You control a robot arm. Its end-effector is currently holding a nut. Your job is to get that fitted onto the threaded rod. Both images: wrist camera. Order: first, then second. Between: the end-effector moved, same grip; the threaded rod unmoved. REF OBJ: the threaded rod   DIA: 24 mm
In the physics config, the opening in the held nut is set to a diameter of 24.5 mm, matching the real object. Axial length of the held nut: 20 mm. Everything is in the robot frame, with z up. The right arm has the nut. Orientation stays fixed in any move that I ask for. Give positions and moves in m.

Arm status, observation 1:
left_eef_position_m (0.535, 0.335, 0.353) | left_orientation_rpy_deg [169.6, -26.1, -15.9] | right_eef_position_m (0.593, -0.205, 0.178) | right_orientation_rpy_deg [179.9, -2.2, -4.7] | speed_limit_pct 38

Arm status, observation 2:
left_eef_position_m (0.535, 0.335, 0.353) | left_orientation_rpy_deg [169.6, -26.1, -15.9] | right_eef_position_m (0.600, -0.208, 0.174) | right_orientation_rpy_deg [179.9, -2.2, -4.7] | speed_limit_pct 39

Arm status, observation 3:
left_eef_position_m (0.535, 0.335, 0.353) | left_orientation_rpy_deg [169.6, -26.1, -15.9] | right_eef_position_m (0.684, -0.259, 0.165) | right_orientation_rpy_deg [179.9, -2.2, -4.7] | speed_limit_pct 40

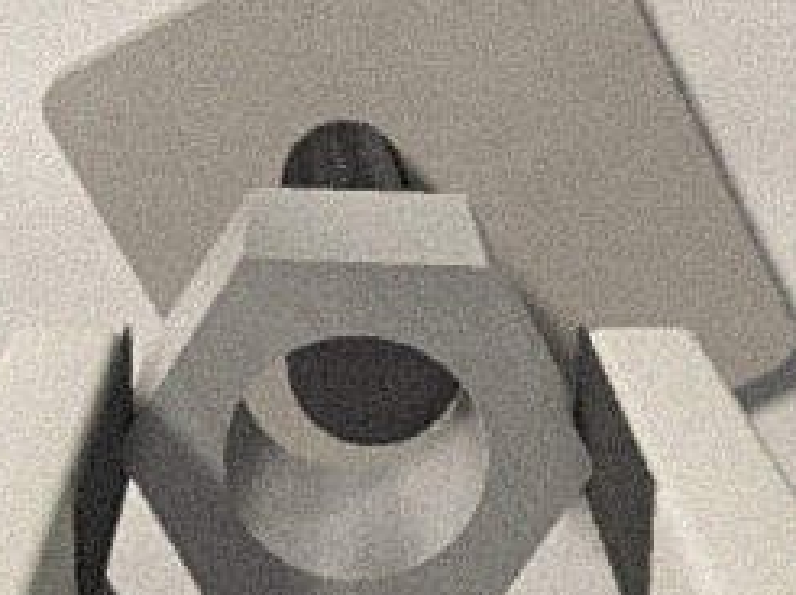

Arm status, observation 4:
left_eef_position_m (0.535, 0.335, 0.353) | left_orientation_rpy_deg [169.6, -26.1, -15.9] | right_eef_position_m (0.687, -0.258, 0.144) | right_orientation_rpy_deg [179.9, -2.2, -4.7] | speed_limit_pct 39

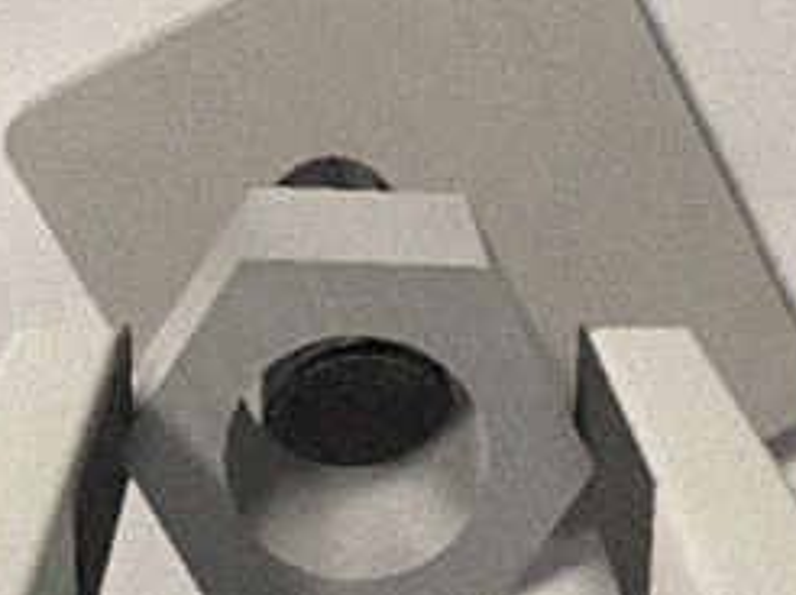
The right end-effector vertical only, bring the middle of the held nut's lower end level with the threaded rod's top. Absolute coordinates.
(0.687, -0.258, 0.134)

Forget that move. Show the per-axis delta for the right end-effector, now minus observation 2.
(0.087, -0.050, -0.030)
